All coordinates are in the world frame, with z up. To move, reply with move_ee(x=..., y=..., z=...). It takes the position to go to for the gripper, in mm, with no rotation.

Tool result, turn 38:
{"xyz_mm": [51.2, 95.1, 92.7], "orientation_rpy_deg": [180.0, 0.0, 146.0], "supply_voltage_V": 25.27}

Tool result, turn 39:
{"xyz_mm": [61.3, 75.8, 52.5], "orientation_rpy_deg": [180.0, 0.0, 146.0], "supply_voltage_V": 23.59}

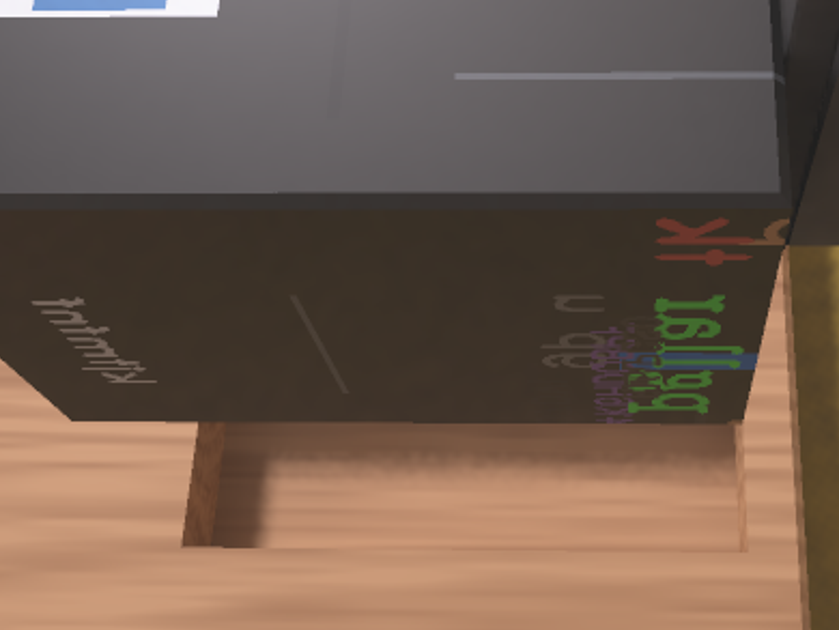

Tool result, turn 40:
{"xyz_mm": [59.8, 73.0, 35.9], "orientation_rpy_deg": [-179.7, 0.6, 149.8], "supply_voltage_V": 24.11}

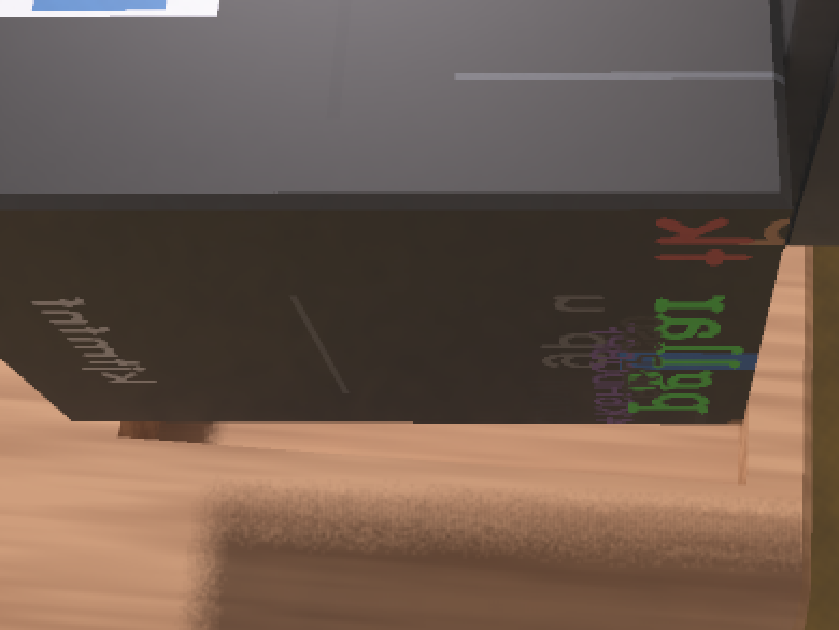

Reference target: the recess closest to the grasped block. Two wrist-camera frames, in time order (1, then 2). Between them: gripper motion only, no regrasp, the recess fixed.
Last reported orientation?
[-179.7, 0.6, 149.8]
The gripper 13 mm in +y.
move_ee(x=59.8, y=86.0, z=35.9)
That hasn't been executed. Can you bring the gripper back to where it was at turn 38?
move_ee(x=51.2, y=95.1, z=92.7)
